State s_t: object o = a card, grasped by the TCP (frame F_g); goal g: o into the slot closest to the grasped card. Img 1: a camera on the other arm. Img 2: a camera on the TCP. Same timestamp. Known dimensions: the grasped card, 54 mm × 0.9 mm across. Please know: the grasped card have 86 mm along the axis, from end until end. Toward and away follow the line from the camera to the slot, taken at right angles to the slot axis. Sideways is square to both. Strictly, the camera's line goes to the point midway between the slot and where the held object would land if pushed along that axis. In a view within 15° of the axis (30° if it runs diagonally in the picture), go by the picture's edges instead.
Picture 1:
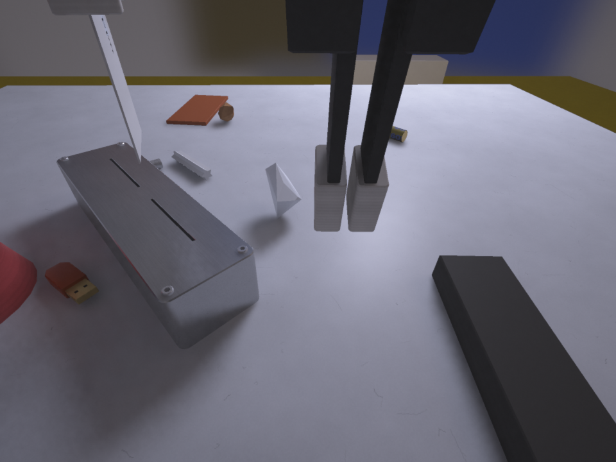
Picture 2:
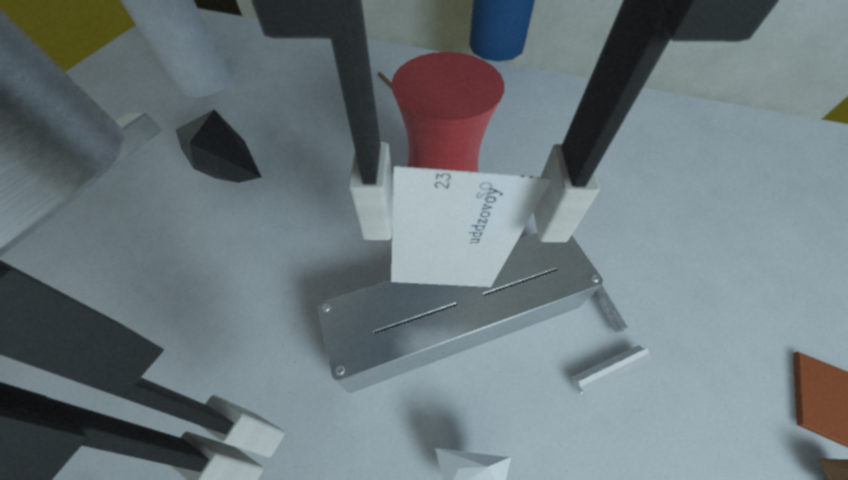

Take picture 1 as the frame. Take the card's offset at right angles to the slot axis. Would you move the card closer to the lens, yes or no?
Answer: Yes

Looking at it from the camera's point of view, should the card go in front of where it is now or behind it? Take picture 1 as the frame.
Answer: front

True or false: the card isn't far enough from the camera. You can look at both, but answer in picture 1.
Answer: False

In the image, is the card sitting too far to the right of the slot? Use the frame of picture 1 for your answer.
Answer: No

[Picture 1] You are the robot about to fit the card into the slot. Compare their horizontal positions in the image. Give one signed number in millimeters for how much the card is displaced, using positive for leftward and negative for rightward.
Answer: +3.4 mm

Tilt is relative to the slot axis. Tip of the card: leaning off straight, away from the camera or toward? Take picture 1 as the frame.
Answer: Toward

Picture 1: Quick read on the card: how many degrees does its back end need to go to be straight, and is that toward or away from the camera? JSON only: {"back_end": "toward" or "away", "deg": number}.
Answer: {"back_end": "toward", "deg": 5}

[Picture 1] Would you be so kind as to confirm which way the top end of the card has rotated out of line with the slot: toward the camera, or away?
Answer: Away
